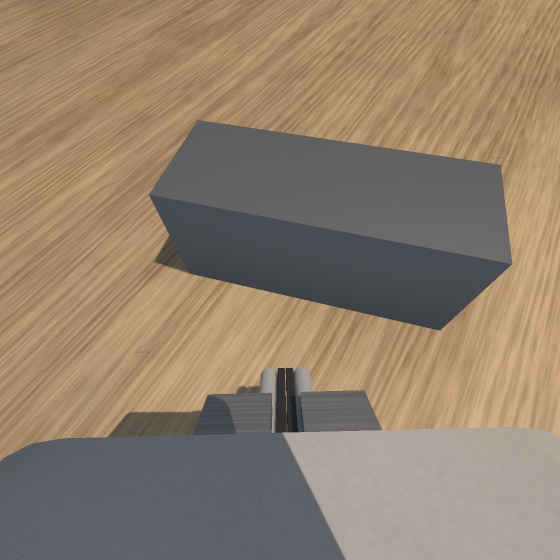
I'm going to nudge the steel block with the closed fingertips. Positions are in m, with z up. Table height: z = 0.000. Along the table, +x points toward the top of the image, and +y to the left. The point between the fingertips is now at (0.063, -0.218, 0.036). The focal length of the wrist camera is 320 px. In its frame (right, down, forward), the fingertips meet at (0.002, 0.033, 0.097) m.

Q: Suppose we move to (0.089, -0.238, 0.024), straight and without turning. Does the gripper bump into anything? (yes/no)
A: no

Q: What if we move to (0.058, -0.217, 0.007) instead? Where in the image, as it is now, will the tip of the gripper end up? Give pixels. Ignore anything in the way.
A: (284, 419)

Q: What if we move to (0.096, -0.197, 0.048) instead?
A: (220, 275)
